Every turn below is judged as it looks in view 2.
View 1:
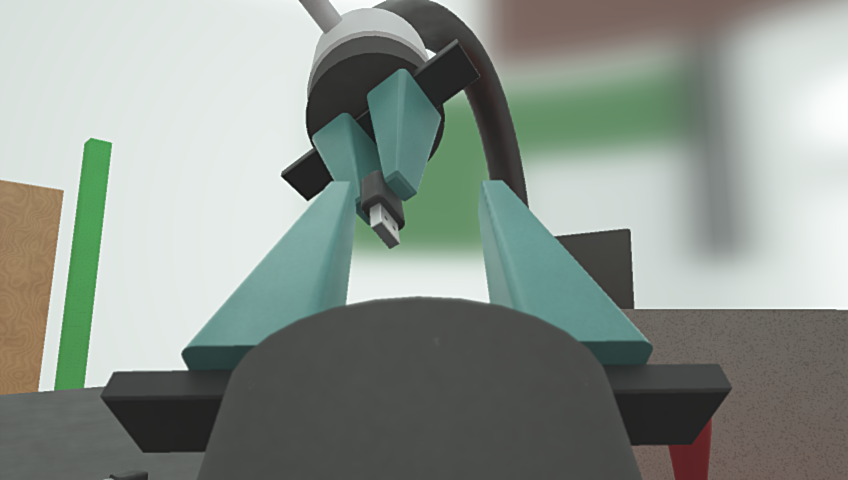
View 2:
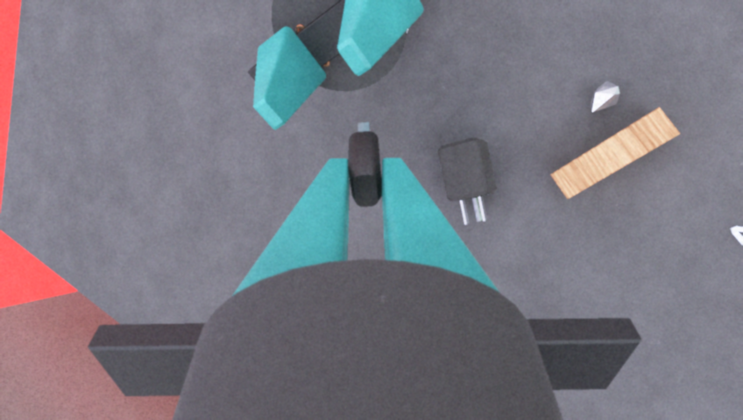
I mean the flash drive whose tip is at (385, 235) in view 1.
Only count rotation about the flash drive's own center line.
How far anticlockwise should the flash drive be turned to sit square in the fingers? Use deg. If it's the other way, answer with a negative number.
-5
